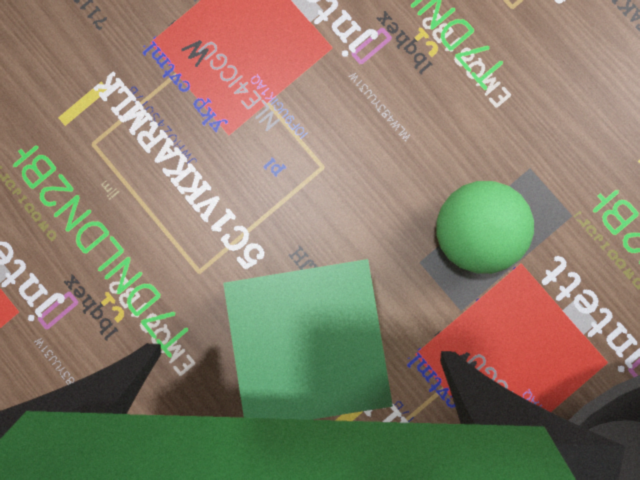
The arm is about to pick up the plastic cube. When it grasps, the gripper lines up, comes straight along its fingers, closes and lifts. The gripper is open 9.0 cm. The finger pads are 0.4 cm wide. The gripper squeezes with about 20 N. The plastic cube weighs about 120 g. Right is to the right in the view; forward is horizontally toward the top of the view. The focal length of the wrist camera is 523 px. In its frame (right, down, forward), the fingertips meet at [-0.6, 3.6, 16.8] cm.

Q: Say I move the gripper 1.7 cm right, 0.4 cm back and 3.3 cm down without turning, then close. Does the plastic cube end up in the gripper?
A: Yes.

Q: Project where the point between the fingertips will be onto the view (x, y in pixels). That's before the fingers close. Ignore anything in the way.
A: [349, 349]

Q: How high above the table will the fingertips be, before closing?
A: 2.7 cm
